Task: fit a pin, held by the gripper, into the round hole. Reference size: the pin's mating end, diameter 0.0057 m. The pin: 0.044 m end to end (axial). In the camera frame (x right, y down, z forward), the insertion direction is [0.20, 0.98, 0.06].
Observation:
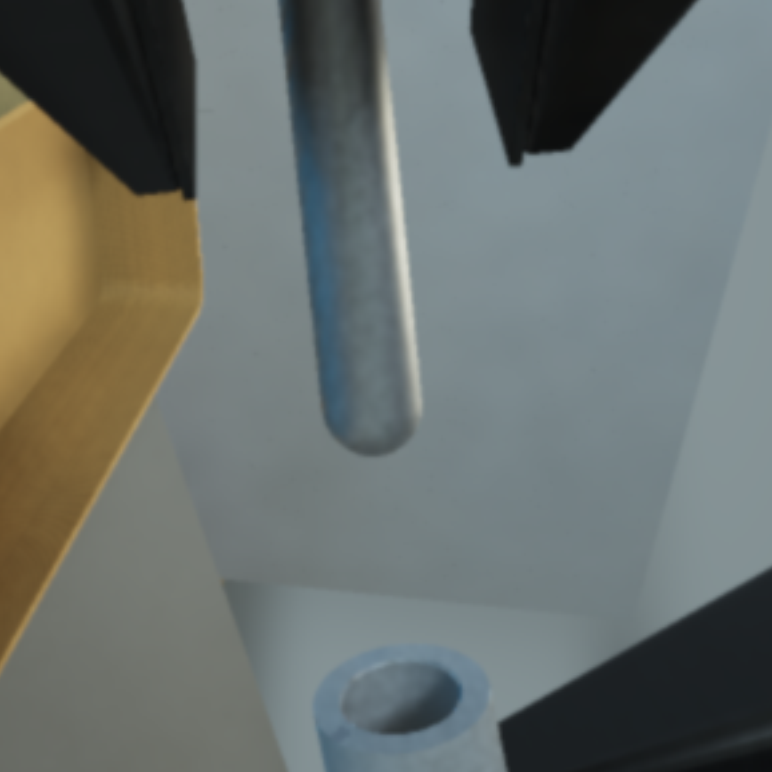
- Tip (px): (376, 452)
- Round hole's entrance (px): (400, 694)
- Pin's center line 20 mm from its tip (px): (339, 101)
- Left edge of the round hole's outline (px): (342, 703)
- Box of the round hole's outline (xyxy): [342, 659, 459, 732]
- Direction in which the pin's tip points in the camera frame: [0.11, 0.99, 0.06]
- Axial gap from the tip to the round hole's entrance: 13 mm
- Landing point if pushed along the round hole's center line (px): (419, 671)

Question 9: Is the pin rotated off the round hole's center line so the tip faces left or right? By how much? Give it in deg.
Left, 5 degrees

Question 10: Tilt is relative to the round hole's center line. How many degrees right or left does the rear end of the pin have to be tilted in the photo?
5° left.

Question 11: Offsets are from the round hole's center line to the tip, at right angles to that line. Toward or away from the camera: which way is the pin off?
Away from the camera

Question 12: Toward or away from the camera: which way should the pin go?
Toward the camera
